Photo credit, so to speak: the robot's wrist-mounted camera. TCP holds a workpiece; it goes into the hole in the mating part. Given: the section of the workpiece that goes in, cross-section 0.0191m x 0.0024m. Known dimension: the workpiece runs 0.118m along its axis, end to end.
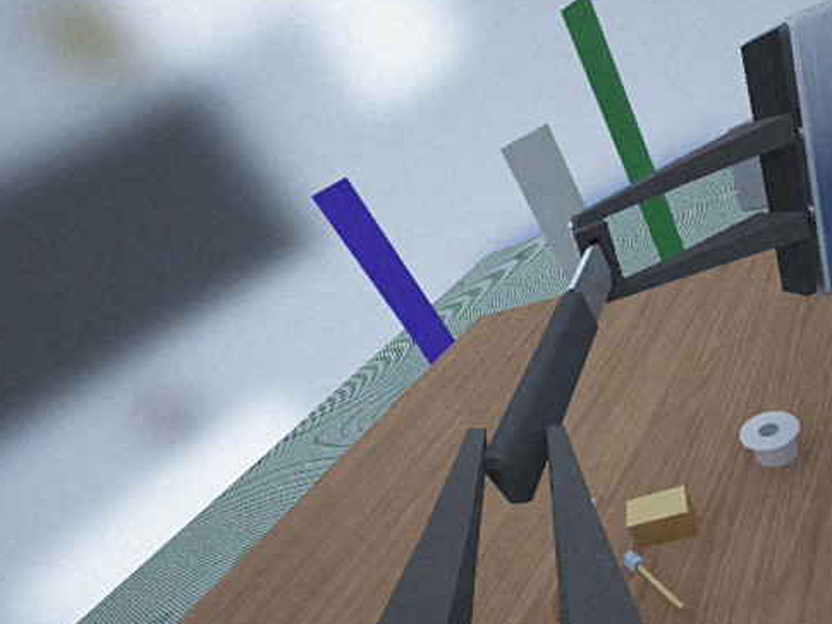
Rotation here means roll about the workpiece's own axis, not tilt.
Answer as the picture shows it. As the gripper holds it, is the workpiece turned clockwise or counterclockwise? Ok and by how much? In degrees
Counterclockwise, 28 degrees
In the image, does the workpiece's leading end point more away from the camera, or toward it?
Away
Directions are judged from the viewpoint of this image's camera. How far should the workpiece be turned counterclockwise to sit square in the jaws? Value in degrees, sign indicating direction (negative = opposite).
-28
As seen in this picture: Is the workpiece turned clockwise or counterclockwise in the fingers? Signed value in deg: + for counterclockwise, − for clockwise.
28
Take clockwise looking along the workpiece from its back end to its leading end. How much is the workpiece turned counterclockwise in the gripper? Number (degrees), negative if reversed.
28
